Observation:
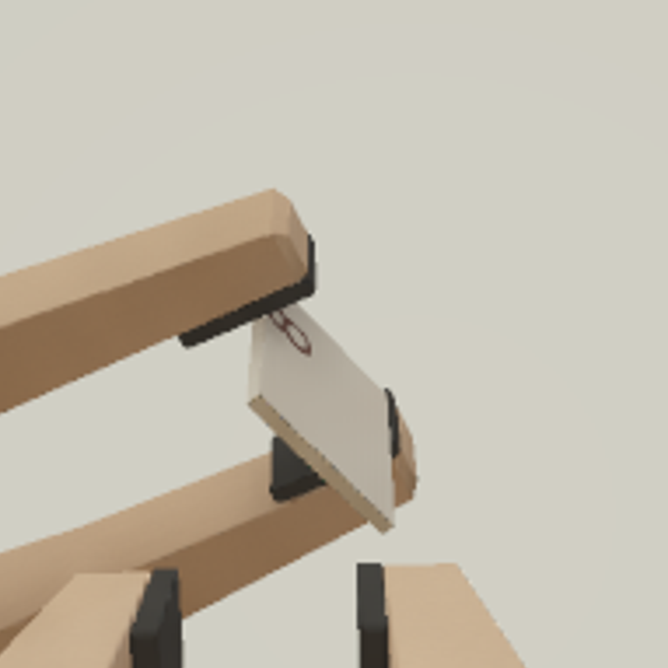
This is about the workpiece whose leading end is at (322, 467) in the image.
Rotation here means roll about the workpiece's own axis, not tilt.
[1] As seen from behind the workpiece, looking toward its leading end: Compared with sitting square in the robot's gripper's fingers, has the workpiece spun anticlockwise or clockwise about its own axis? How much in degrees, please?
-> Clockwise, 15.7 degrees
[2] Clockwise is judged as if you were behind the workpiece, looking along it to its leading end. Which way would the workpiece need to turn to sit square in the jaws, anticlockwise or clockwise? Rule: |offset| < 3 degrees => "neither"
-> Anticlockwise
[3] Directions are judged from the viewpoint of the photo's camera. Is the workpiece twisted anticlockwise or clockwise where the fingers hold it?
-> Anticlockwise
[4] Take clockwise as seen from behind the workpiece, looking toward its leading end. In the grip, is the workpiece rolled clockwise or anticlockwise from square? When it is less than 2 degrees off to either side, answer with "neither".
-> Clockwise
